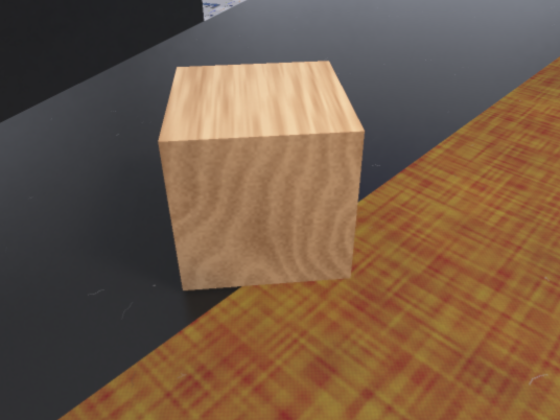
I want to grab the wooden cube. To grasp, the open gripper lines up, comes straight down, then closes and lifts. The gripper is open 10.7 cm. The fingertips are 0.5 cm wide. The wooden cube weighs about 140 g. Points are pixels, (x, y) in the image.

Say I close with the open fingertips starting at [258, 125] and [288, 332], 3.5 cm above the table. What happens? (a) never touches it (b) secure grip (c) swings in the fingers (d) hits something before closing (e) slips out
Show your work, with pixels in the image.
Way in: a finger hits the wooden cube at [250, 64].
Answer: d
